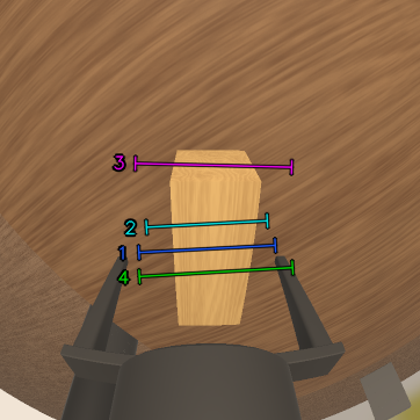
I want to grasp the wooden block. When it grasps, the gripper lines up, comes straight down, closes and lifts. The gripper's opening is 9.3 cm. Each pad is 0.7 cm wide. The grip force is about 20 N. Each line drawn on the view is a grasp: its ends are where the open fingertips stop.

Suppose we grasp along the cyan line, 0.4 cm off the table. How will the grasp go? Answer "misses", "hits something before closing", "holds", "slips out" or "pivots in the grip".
holds
